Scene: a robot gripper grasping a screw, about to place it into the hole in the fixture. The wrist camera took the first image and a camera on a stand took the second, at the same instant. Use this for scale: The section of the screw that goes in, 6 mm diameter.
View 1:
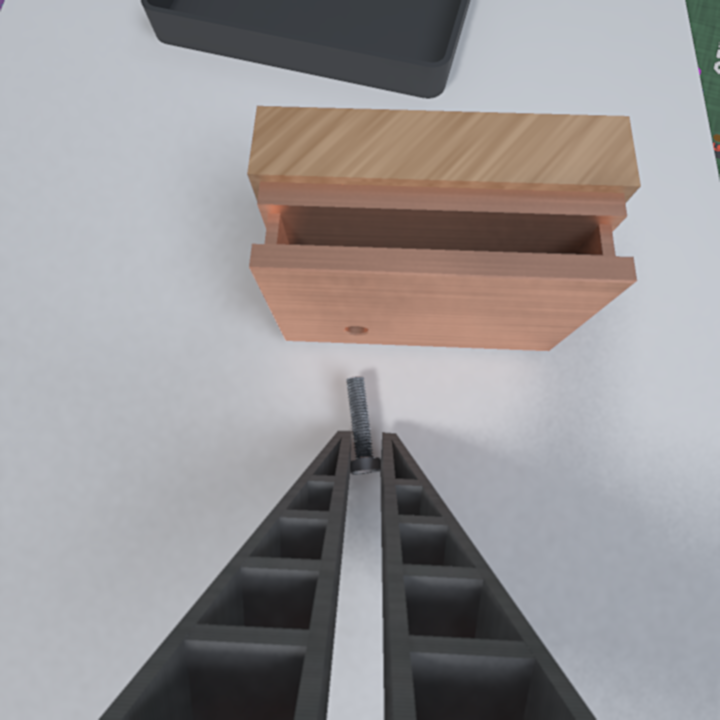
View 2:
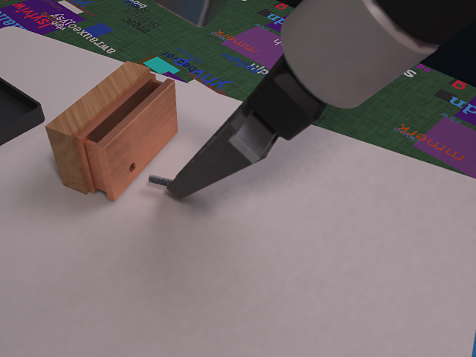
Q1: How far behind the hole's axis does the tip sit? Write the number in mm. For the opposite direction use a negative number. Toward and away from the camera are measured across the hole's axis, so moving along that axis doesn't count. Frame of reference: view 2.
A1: 3.5
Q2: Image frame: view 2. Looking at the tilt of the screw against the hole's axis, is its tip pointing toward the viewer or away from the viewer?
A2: toward
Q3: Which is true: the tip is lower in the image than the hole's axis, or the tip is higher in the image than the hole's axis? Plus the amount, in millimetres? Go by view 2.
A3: 2.7 mm lower
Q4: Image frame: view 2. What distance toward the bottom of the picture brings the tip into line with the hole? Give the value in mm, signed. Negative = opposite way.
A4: -2.7
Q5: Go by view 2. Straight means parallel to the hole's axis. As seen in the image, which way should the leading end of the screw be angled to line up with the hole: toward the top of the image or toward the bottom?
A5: top
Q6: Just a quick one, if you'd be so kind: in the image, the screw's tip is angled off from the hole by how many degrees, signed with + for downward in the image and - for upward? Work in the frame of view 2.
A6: +7.2°
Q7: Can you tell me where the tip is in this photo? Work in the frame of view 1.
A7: [355, 378]
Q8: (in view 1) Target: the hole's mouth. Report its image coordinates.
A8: [356, 330]
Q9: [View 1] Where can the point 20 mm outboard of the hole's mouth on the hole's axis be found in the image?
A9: [353, 393]
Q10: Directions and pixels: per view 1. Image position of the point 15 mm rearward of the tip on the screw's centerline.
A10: [360, 426]
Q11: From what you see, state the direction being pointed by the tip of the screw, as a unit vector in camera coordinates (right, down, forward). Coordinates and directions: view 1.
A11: [-0.12, -0.95, 0.29]
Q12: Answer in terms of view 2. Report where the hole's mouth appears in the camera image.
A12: [132, 167]
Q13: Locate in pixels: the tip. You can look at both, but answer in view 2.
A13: [149, 178]
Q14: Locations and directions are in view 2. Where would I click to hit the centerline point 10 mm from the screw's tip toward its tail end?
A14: [162, 181]
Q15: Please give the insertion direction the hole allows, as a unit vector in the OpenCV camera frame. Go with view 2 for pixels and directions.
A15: [-0.90, -0.33, 0.28]
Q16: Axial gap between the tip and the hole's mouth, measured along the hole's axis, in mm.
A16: 14.2 mm
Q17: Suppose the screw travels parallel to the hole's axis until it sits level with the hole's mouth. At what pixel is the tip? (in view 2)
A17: [133, 172]
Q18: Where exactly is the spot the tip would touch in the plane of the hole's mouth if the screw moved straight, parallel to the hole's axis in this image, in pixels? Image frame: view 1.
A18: [357, 335]
